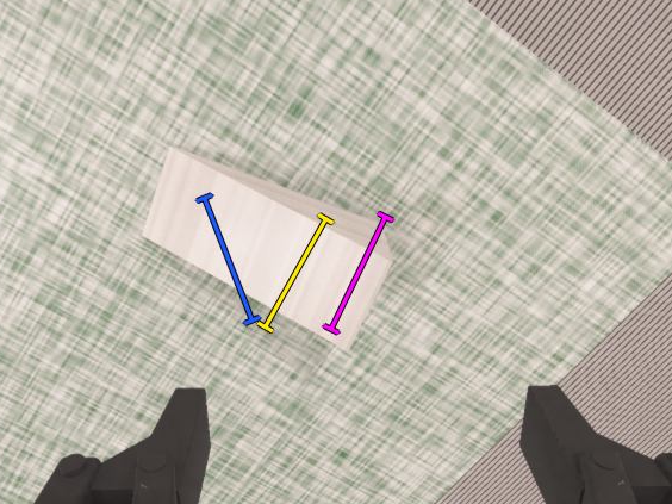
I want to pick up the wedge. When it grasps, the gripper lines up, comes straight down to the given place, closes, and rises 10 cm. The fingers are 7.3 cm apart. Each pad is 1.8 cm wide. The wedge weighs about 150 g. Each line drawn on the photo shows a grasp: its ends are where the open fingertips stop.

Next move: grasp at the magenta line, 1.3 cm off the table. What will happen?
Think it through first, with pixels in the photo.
Open fingertips: (331, 329) and (385, 216)
Way in: clear.
The fingers overlap it by 3.4 cm from their tips.
Width at the pads: 5.5 cm
Once gripped, the pads press on it about 10° from head-on.
Weight: about 150 g
Center of mass: (291, 251), 3.9 cm horizontally from the middle of where it's gripped
The pads can hold that.
Answer: It's held firmly, and lifts cleanly.
